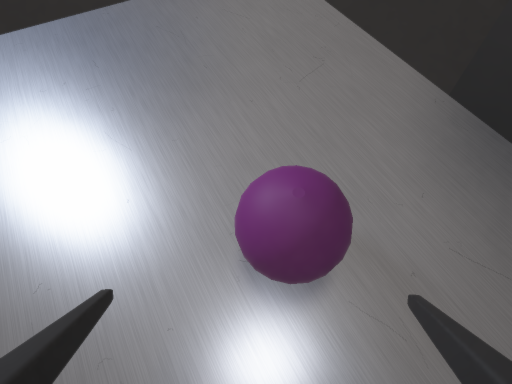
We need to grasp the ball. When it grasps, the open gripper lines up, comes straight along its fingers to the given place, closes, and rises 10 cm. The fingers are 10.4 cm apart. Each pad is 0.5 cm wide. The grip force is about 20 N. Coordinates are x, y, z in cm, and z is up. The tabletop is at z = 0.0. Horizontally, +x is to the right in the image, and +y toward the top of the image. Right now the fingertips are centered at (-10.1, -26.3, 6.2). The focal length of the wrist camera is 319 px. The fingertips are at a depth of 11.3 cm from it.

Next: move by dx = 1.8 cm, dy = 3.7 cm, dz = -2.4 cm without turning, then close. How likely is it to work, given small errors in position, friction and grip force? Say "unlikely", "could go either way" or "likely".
likely

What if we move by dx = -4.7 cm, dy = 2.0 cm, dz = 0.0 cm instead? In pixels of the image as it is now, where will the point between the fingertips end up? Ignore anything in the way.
(136, 244)

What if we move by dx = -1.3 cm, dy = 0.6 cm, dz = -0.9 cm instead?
(226, 287)

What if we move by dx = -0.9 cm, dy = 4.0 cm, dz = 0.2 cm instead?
(238, 197)

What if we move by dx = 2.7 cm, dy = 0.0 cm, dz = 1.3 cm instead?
(344, 286)
